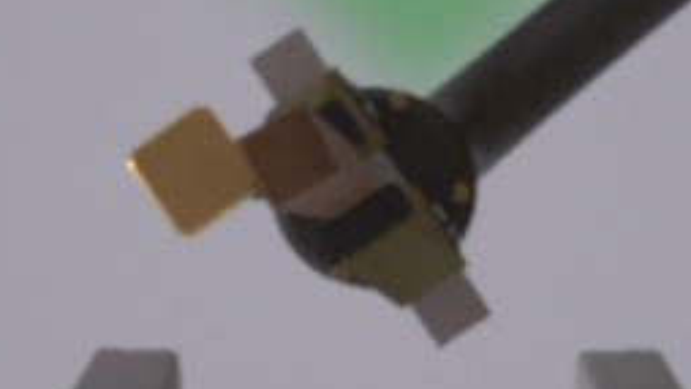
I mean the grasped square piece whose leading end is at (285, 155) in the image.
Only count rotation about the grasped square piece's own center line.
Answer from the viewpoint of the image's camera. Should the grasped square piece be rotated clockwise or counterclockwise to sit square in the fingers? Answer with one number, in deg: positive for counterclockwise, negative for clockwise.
5.2
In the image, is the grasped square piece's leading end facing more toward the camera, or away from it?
Toward
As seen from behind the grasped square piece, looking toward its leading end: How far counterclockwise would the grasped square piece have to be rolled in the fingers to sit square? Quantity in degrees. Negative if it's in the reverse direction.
-5.2
